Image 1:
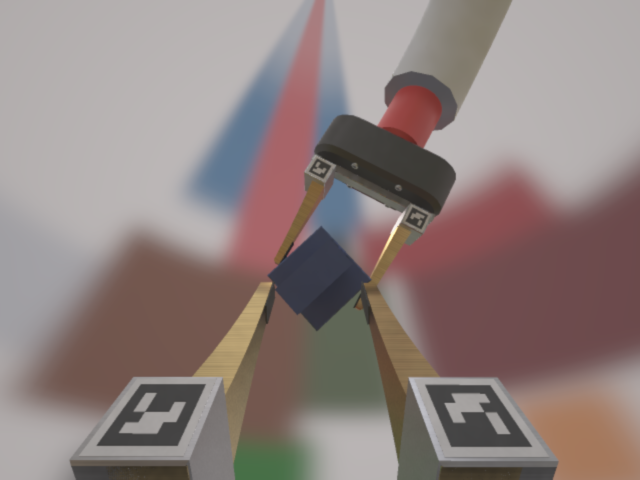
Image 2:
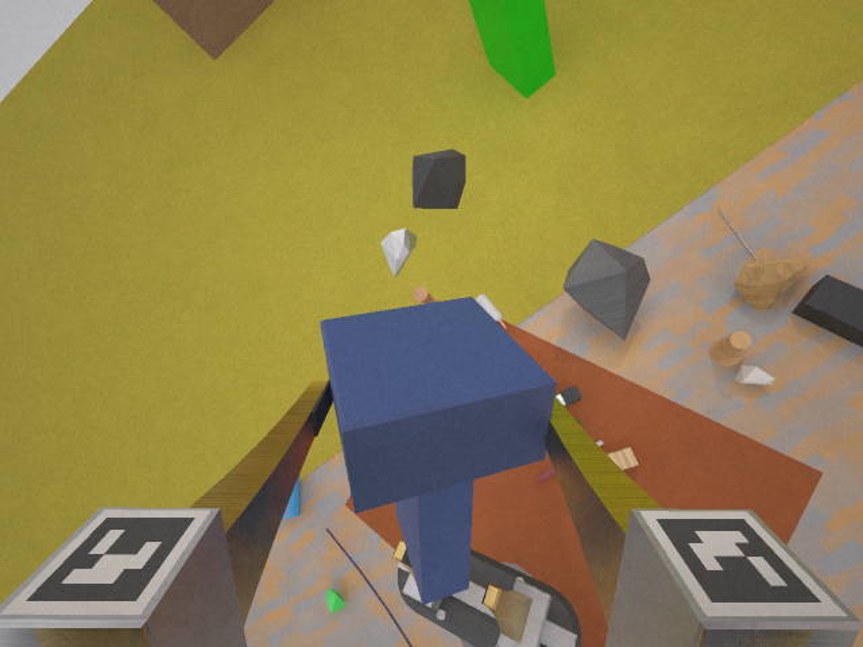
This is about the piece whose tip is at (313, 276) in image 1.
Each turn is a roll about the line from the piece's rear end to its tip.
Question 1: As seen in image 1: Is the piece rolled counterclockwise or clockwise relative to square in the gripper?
clockwise
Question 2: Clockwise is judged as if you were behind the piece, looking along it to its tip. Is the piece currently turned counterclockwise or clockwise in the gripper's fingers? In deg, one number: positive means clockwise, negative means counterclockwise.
-18
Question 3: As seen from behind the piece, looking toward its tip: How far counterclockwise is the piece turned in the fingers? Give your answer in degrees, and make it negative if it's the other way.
18
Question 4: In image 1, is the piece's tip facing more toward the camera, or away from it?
toward
